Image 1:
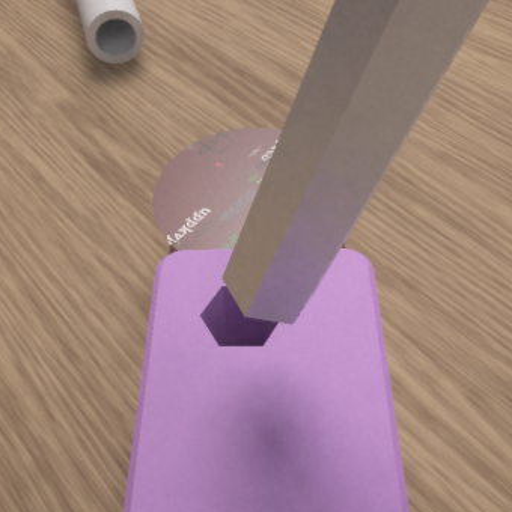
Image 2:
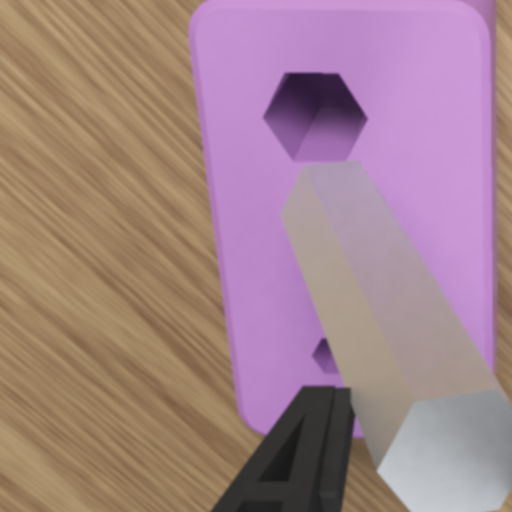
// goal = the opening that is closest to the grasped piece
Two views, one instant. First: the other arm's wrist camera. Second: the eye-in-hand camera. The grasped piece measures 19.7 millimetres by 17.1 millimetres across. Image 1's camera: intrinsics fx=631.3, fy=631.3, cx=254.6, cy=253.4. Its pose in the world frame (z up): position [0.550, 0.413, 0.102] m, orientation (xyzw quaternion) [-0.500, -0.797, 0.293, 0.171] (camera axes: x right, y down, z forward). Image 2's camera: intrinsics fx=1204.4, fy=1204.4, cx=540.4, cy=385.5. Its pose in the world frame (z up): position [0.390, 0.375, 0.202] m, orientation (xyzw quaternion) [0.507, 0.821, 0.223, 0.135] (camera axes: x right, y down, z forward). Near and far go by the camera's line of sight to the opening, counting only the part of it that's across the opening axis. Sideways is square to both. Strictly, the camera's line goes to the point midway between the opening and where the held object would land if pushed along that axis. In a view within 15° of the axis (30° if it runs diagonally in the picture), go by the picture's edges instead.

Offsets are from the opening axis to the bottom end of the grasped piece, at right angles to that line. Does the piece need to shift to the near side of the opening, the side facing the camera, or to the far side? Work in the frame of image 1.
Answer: far
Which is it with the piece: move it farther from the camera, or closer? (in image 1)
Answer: Move it farther from the camera, 9.3 mm.
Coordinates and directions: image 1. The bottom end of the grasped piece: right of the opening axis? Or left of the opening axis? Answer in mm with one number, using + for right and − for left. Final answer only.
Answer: 6.1
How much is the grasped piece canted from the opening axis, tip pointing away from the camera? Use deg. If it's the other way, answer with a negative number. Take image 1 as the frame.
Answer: -1
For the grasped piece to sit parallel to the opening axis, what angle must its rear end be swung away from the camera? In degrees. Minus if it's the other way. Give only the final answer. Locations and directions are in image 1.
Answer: -1
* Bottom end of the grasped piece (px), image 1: (268, 286)
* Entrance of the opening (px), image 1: (241, 314)
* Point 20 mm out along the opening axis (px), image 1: (238, 263)
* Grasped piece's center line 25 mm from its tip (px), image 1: (310, 202)
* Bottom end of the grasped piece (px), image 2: (334, 208)
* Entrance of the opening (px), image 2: (315, 118)
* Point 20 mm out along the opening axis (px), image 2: (298, 152)
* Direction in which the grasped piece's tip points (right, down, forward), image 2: [-0.31, -0.46, 0.83]
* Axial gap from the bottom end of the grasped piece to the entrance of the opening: 23.6 mm
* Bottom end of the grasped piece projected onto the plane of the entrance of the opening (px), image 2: (351, 163)
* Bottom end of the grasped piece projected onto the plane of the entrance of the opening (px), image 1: (268, 347)
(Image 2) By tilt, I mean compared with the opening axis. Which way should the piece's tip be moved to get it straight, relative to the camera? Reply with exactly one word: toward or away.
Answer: toward
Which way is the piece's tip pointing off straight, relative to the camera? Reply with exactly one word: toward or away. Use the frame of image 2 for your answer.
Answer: away
